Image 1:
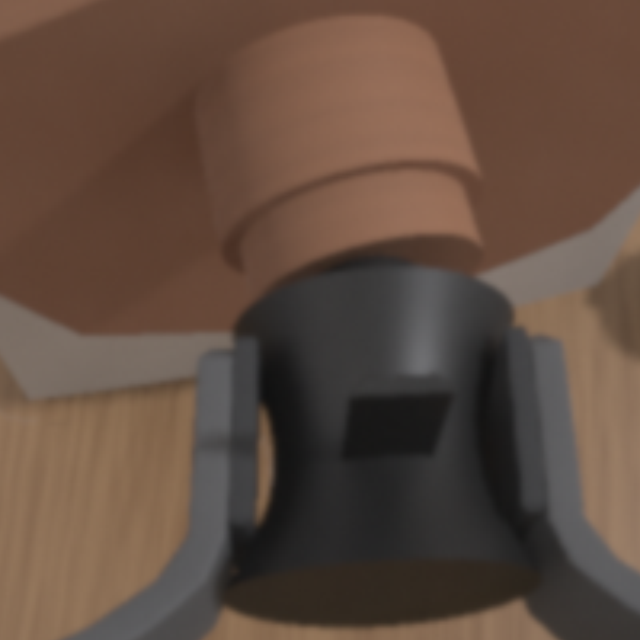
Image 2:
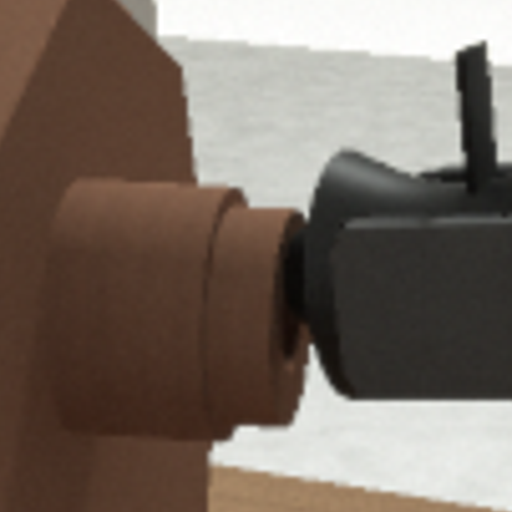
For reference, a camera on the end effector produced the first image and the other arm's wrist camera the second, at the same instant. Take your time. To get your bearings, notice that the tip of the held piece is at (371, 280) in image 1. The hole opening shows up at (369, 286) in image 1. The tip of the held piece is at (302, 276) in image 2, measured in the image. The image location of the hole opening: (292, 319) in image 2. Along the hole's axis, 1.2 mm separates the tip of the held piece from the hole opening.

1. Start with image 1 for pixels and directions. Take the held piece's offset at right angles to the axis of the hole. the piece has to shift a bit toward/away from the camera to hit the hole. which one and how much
away, 4.9 mm
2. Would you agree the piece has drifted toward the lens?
Yes
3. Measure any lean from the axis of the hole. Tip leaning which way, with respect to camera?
Away from the camera.
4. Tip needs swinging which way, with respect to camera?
Toward the camera.
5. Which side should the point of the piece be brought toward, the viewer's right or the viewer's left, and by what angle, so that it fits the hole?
The viewer's left, 10°
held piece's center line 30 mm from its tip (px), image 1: (381, 583)
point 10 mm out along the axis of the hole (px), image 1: (392, 378)
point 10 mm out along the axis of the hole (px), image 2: (383, 325)
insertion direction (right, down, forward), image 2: [-0.98, -0.09, 0.16]
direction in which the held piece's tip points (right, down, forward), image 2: [-0.93, -0.06, 0.38]
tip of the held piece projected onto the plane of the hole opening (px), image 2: (291, 276)
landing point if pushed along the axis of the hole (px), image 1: (368, 268)
